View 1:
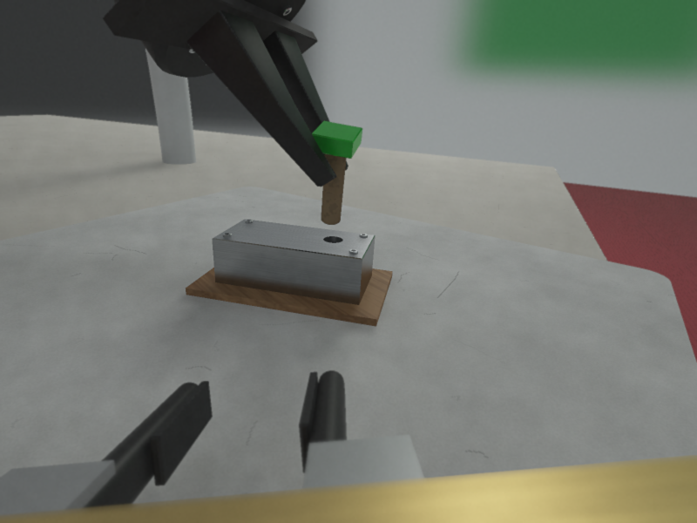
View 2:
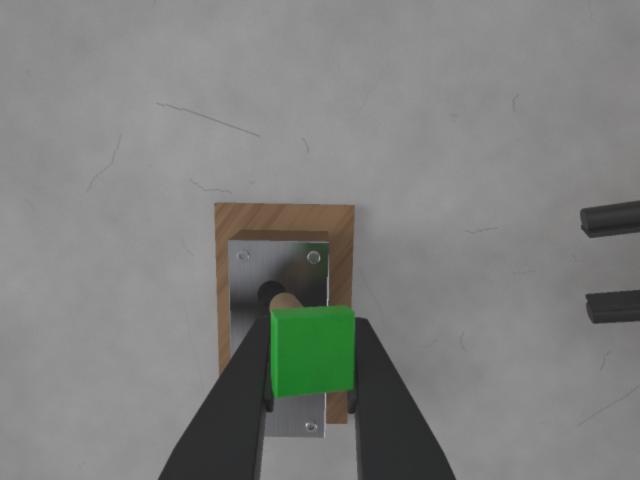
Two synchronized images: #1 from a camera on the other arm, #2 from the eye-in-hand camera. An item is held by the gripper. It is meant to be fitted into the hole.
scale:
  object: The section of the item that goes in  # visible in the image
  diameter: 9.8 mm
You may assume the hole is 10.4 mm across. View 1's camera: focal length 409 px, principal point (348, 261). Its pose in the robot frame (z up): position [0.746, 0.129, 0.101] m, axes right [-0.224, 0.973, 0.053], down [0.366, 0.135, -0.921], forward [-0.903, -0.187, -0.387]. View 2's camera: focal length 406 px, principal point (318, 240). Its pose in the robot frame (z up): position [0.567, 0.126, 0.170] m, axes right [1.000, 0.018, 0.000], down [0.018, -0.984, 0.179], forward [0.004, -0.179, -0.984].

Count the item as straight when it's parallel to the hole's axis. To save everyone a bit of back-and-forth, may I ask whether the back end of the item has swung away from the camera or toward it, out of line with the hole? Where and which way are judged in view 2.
Toward

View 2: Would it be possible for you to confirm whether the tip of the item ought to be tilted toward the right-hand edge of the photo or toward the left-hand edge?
It ought to be tilted toward the right-hand edge.

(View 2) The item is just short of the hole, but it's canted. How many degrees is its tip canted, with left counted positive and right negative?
+11.7°
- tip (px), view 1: (330, 220)
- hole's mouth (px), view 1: (333, 239)
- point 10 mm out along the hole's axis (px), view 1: (333, 221)
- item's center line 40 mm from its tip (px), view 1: (336, 143)
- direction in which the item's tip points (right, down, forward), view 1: [-0.09, 0.79, 0.61]
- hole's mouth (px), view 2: (271, 294)
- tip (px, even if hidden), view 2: (284, 306)
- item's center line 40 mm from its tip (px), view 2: (310, 346)
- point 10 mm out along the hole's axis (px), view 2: (268, 303)
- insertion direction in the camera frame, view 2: [0.00, -0.18, 0.98]
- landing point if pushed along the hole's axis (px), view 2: (286, 295)
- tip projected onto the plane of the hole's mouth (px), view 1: (329, 242)
